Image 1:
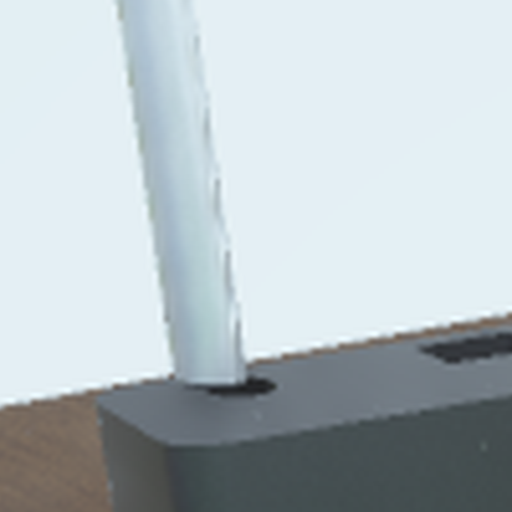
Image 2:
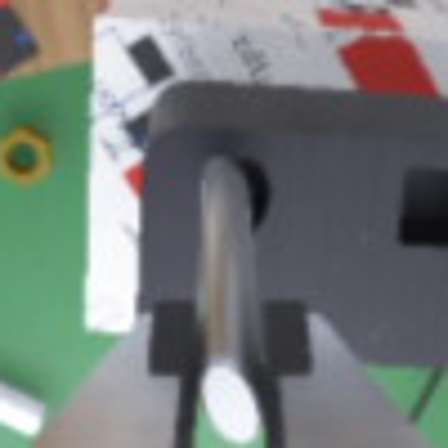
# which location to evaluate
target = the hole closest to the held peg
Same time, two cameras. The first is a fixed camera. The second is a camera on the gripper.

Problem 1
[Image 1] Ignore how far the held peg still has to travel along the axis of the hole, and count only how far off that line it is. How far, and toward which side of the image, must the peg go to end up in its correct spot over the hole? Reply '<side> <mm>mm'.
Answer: right 4mm
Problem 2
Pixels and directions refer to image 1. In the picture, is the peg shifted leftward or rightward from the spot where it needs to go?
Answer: It's shifted leftward.
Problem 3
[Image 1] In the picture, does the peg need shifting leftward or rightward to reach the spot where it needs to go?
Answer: It needs shifting rightward.
